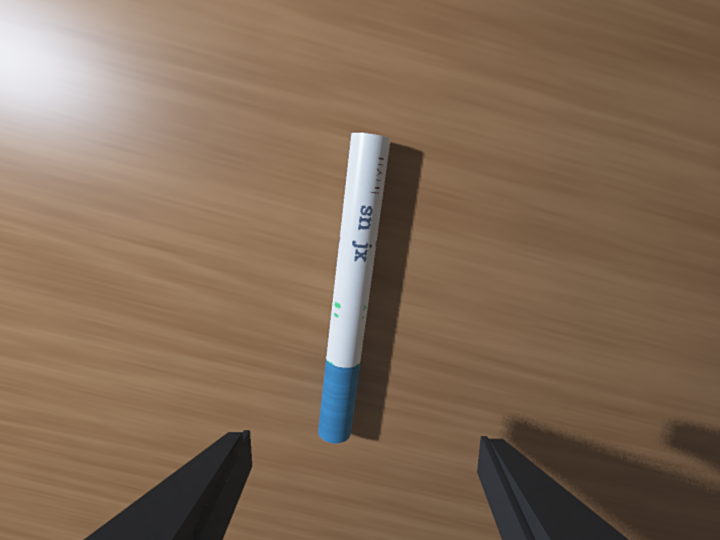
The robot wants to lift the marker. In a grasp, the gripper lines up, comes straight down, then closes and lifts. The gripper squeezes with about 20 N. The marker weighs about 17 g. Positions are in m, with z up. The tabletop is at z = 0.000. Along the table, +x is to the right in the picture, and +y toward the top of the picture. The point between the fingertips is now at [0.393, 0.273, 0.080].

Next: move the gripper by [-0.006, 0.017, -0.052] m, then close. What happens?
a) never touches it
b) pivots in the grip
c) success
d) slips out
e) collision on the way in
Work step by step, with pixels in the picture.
Open fingertips: [273, 321] and [429, 324]
Their height above the table: 0.027 m
Way in: clear.
Between the pads: nothing. They close 0.011 m short of it.
Answer: a

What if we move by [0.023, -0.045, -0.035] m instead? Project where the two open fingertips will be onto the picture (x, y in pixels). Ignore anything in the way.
[343, 484] and [503, 489]

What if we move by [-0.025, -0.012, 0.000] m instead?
[169, 481] and [387, 487]

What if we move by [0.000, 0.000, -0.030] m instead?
[277, 389] and [454, 393]

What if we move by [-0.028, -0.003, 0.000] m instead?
[154, 456] and [376, 462]
